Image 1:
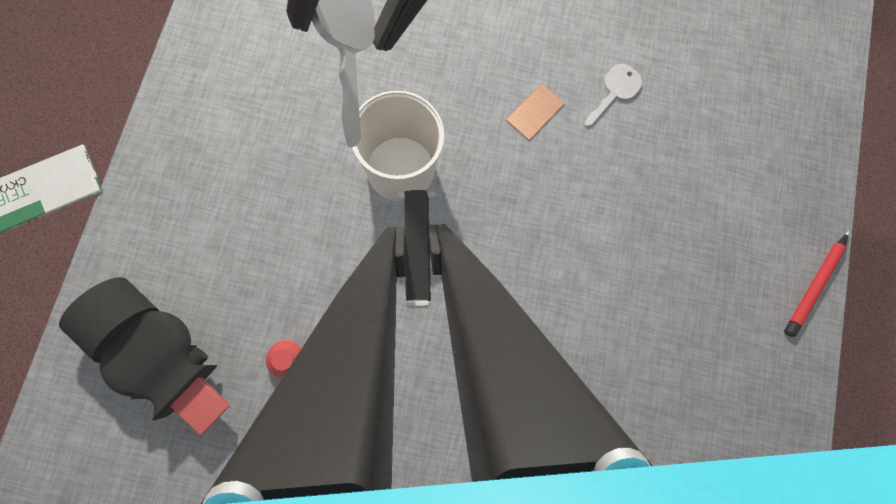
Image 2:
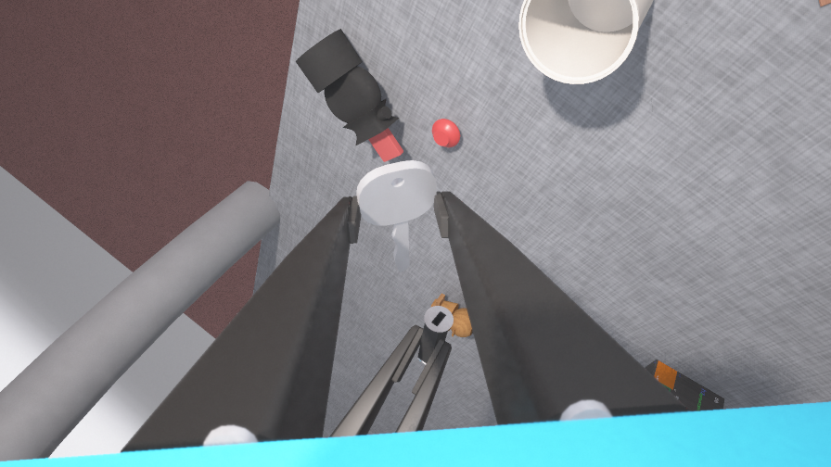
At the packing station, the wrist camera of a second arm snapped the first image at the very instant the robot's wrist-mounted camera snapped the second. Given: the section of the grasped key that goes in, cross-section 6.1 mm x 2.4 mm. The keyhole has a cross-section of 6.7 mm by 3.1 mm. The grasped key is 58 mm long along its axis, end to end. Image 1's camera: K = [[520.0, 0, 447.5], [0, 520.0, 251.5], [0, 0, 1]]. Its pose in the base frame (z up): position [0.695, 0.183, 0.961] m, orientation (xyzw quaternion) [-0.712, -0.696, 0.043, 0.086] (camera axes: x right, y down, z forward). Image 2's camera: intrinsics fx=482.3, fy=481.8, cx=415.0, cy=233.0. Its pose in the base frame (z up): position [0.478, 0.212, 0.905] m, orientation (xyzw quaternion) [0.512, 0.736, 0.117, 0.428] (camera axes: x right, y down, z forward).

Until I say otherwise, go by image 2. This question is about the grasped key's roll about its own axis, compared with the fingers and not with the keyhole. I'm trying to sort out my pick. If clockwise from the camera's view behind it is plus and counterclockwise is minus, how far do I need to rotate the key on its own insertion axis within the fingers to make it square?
13°

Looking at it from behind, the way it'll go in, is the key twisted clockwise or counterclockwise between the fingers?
counterclockwise

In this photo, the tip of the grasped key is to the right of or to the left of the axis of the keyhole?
Left

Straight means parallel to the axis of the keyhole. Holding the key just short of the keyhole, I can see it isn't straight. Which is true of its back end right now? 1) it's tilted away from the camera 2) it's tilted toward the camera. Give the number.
2

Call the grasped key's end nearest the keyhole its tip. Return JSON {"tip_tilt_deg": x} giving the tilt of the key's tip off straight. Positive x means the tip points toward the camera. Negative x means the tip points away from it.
{"tip_tilt_deg": -3}

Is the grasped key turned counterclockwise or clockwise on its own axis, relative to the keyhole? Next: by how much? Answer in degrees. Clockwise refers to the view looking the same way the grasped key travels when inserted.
Clockwise, 37°

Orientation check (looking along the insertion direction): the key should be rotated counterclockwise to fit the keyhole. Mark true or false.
True

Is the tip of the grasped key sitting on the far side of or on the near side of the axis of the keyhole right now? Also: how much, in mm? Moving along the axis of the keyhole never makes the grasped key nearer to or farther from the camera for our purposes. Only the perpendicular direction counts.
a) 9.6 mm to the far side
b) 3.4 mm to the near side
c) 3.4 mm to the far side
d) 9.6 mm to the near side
a
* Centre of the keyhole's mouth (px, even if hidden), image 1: (416,194)
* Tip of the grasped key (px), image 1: (352,146)
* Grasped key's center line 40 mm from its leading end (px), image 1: (343,24)
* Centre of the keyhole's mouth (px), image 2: (438,318)
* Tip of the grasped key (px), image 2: (401,269)
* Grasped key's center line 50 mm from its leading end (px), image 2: (396,184)
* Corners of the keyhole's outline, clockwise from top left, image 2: (440,311), (446,315), (437,326), (431,322)
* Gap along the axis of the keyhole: 16.5 mm
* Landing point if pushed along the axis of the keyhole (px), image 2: (399,291)
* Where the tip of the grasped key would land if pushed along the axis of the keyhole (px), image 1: (352,196)

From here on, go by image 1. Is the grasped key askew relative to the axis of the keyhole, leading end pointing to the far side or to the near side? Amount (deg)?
Far side, 4°

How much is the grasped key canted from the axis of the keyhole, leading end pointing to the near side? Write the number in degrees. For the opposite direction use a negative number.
-4
